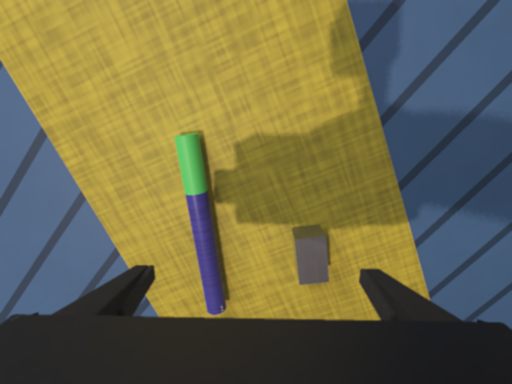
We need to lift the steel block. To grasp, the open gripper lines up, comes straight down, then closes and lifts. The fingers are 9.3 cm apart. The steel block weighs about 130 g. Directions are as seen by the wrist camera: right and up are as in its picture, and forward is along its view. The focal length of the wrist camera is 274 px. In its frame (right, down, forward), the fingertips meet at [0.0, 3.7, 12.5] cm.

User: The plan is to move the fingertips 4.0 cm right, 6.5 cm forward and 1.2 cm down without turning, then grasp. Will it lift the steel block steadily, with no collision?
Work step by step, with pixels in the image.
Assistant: Open fingertips: [247, 261] and [381, 263]
Their height above the table: 2.7 cm
Way in: clear.
Between the pads: nothing. They close 0.6 cm short of it.
Answer: No.
